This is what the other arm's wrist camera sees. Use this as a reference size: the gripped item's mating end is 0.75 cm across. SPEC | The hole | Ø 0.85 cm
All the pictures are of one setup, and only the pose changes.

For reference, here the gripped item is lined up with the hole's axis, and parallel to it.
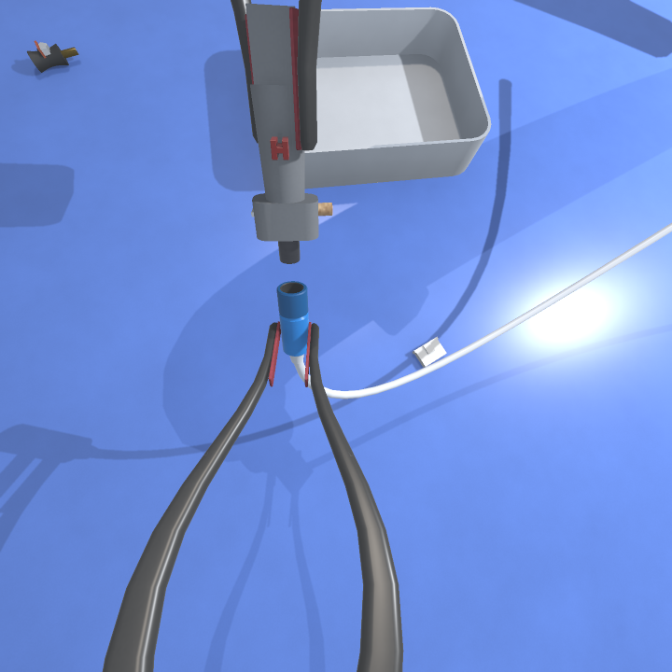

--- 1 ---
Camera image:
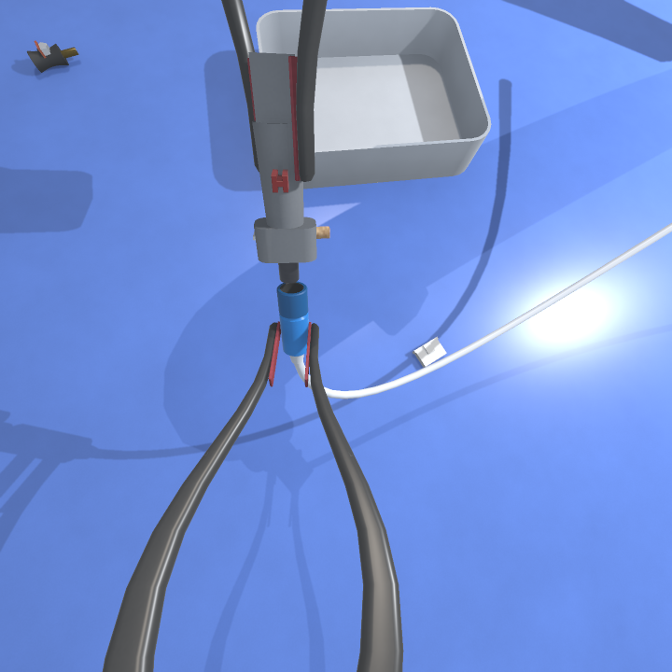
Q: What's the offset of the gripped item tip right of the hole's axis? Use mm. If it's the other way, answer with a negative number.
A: -0.7

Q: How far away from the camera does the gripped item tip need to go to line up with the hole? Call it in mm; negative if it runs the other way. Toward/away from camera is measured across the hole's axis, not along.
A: -1.5

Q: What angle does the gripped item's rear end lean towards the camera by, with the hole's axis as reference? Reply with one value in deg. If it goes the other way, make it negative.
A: 0
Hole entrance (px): x=292, y=287
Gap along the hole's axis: 3.0 mm

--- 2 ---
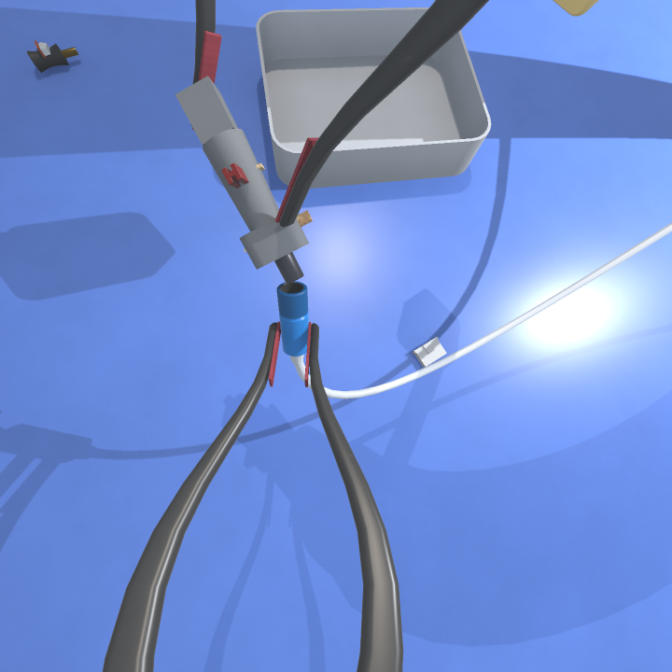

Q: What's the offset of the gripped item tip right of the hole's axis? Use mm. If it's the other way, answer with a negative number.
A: 1.5

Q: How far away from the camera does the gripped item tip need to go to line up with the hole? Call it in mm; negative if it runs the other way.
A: 1.9

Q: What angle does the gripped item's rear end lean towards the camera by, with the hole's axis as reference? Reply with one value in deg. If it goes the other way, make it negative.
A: -22
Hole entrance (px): x=292, y=287
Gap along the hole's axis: 4.2 mm

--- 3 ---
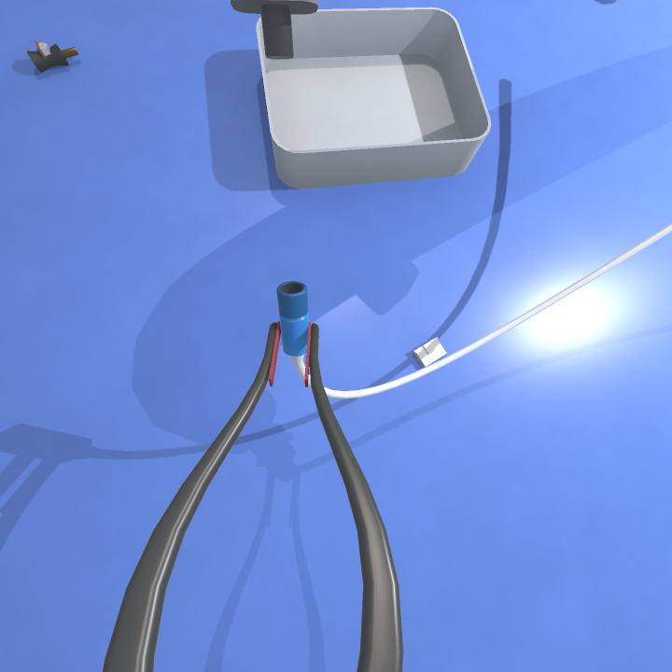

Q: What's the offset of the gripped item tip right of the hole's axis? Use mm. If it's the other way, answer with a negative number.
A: 1.1

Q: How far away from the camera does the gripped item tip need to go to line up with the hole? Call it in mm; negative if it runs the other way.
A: -1.4

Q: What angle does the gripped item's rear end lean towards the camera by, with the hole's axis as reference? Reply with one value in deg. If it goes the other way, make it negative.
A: -2
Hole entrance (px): x=292, y=287
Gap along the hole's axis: 68.0 mm
